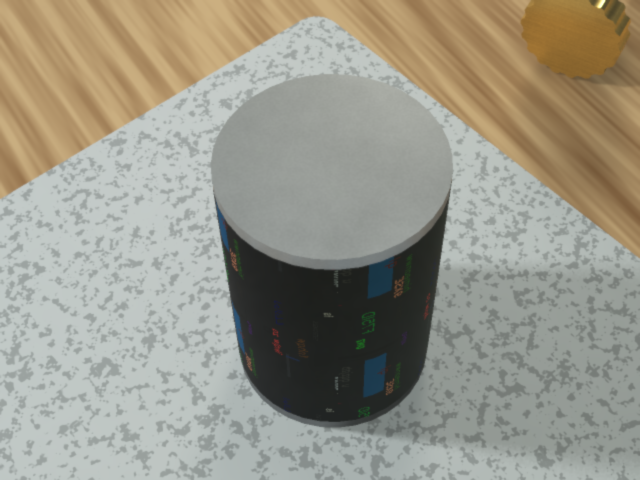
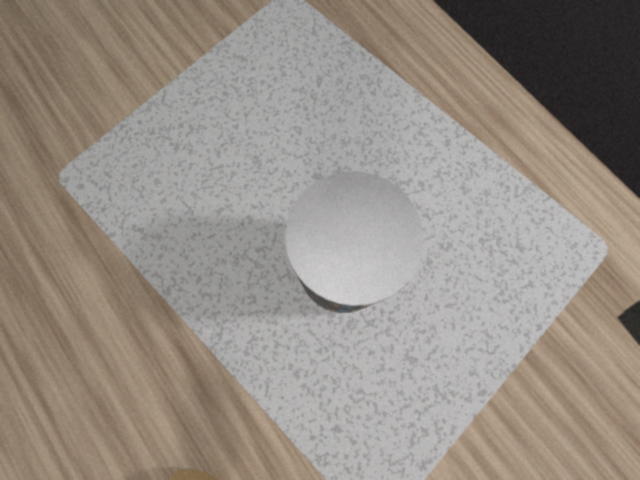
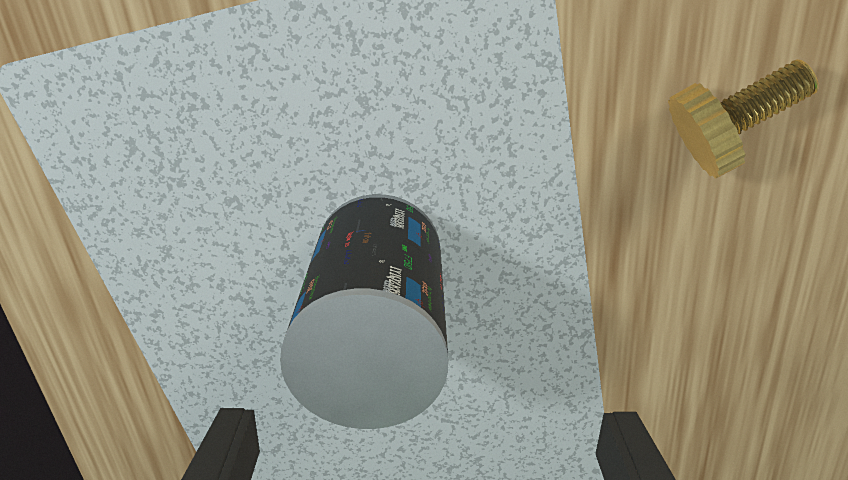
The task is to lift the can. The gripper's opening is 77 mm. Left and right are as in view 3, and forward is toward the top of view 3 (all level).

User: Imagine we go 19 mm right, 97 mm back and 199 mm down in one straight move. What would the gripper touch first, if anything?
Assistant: The can
